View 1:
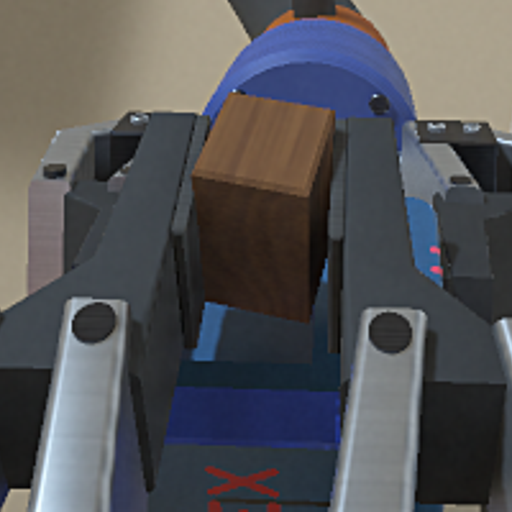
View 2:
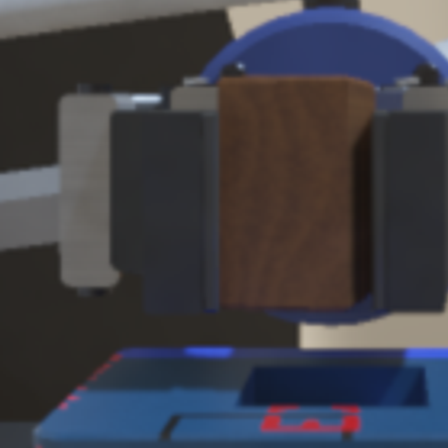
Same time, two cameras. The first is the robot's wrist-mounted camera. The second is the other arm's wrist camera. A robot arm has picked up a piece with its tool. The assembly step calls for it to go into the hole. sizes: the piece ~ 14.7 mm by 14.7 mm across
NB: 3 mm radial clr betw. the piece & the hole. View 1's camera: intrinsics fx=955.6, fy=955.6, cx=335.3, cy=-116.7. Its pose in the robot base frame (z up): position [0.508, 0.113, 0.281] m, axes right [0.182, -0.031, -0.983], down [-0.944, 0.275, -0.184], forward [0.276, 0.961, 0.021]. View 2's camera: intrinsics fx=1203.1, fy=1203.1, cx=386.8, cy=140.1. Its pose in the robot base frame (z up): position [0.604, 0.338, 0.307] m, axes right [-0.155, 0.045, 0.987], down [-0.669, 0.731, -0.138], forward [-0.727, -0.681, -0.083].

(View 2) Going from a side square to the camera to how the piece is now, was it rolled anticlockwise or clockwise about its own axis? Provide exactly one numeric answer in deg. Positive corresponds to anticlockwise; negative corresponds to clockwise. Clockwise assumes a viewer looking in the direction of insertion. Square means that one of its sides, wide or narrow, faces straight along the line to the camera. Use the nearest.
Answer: -15
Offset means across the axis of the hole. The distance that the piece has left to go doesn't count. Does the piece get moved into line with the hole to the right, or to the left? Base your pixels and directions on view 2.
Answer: right
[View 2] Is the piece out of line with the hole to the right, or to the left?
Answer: left
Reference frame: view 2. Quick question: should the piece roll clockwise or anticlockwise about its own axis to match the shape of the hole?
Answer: Anticlockwise
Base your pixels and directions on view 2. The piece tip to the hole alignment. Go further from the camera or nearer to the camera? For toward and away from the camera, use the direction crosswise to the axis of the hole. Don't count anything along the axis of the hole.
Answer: Nearer
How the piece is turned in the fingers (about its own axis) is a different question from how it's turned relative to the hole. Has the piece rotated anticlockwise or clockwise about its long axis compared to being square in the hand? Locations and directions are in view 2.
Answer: Clockwise
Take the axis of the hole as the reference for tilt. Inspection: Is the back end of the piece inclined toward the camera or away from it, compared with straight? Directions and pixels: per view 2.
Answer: The back end is inclined 2° away from the camera.
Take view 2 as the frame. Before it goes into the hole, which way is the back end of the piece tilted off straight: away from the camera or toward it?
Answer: The back end is tilted 2° away from the camera.
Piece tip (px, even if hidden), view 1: (271, 269)
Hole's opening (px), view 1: (245, 296)
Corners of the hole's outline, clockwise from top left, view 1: (186, 237), (318, 241), (312, 364), (161, 359)
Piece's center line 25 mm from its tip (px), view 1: (266, 142)
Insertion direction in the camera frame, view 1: [-0.01, 0.87, 0.49]
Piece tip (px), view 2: (299, 303)
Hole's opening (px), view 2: (335, 385)
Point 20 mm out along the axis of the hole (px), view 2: (335, 209)
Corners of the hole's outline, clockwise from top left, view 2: (254, 365), (424, 365), (430, 408), (232, 408)
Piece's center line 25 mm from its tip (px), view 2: (299, 86)
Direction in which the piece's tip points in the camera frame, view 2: [0.00, 1.00, -0.01]
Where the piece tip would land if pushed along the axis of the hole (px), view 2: (299, 380)
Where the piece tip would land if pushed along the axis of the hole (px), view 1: (272, 310)
